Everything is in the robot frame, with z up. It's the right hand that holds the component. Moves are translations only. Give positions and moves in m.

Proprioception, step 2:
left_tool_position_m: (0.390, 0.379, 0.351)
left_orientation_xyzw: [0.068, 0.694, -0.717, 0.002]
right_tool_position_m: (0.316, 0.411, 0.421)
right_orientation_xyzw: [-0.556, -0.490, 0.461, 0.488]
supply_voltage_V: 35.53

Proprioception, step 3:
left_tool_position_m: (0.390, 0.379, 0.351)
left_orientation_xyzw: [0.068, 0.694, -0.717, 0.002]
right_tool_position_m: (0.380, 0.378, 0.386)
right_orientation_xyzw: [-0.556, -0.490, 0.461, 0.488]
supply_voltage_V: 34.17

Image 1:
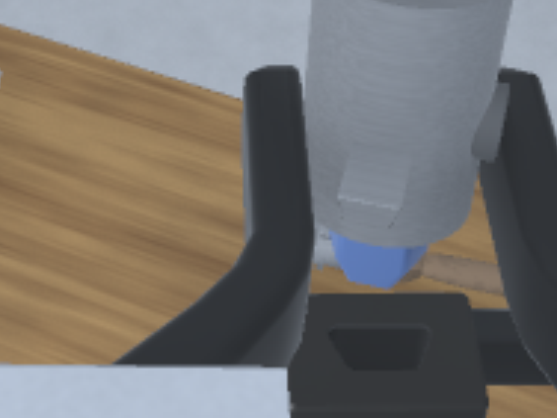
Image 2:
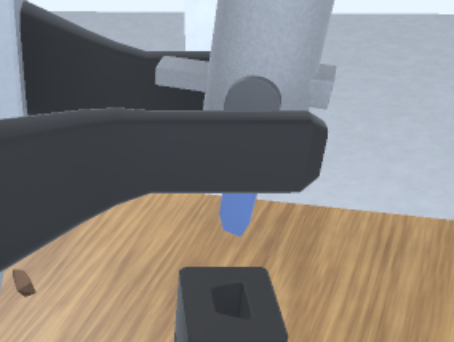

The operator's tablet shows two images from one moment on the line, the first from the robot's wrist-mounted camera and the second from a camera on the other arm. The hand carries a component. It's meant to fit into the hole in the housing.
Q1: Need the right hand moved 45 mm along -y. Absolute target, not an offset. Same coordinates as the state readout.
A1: (0.380, 0.333, 0.386)
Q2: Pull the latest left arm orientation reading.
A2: [0.068, 0.694, -0.717, 0.002]
